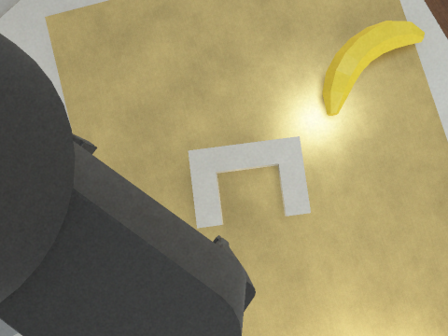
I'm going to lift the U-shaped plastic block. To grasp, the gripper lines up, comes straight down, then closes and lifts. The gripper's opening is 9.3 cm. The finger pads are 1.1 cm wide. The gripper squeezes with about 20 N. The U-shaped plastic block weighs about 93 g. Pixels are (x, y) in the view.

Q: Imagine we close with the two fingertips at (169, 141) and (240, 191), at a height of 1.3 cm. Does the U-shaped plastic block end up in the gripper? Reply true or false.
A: true
